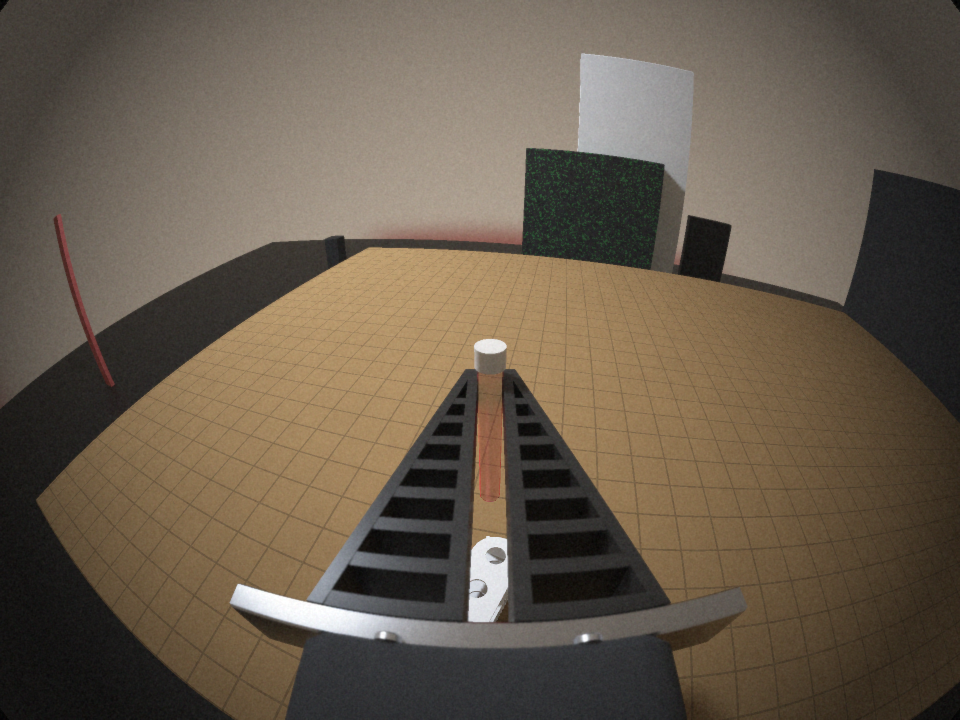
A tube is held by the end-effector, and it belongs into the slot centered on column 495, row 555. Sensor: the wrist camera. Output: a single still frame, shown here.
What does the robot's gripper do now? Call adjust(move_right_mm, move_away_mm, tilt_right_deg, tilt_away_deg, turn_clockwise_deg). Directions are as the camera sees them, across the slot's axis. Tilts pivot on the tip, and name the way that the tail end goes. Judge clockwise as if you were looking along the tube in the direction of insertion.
adjust(5.6, 8.0, 2, -2, 0)
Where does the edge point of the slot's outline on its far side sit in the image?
(496, 547)
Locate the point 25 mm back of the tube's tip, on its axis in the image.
(490, 458)
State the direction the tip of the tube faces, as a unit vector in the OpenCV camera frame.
[0.01, 0.87, 0.48]
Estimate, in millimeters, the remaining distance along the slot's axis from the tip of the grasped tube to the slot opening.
74.2 mm
